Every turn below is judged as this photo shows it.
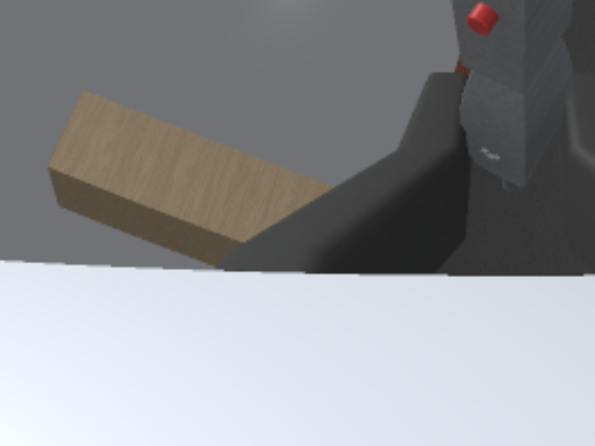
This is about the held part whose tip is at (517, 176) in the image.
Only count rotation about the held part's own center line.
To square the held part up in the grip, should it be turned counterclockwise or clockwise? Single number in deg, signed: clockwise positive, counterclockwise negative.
-29.7
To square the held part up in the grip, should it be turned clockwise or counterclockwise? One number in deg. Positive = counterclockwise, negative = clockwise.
+29.7
